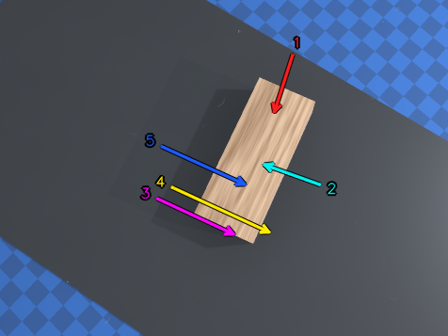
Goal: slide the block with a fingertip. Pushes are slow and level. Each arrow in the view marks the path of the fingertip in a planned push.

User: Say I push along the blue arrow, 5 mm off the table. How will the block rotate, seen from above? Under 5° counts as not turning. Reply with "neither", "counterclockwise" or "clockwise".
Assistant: counterclockwise
